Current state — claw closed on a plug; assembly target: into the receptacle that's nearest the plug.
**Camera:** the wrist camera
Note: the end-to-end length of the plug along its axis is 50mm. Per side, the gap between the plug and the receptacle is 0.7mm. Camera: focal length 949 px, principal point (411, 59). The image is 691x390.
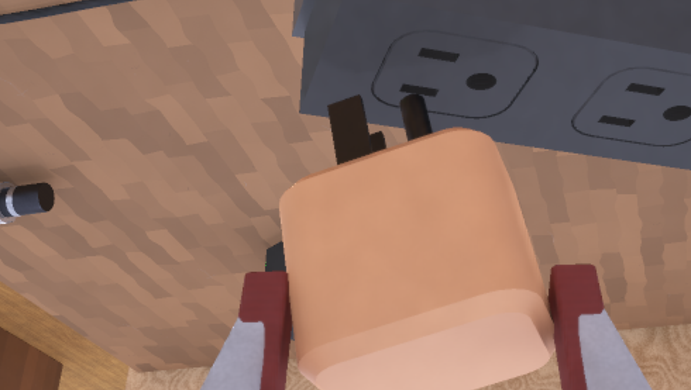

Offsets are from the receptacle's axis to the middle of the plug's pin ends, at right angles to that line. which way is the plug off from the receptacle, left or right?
left
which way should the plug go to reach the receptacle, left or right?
right
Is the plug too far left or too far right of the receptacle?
left
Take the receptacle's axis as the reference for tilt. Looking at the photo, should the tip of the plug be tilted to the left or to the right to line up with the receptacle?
To the right.
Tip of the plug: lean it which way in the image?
Right
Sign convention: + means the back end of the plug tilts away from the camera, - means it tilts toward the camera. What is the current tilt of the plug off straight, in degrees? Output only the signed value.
-5
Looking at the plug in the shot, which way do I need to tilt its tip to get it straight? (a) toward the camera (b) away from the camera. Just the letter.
a
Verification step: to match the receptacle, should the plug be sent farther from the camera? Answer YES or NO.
YES
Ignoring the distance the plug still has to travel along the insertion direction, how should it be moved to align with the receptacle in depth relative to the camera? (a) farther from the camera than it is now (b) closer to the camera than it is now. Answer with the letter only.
a
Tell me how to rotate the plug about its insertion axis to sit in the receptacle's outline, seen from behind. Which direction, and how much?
Clockwise, 33 degrees
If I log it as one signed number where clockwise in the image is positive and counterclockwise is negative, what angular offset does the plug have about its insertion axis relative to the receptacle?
-33°
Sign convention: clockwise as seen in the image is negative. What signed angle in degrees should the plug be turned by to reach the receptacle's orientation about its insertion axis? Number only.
-33
